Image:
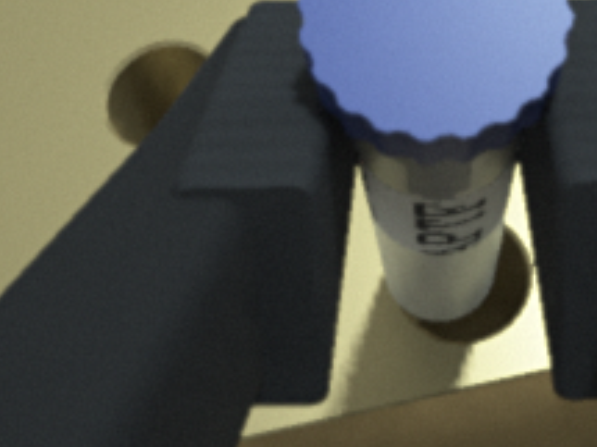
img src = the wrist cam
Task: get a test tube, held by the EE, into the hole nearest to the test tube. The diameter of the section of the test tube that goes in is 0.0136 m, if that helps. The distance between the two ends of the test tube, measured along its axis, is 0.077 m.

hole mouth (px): (463, 276)
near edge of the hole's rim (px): (480, 337)
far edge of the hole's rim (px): (447, 218)
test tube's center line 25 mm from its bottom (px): (438, 216)
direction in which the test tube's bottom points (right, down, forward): [-0.01, 0.36, 0.93]
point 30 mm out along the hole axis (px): (439, 176)
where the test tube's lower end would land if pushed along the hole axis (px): (441, 274)

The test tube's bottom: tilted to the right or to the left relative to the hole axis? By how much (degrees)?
3.4° left

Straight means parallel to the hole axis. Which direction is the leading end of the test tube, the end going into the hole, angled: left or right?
left

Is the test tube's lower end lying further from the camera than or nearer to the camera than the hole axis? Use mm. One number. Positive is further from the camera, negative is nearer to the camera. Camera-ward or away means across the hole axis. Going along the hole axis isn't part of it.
1

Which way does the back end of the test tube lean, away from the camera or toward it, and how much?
Toward the camera, 9.6 degrees.

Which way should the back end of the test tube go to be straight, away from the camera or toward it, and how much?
Away from the camera, 9.6 degrees.
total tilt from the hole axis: 10.2°
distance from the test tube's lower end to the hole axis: 3 mm
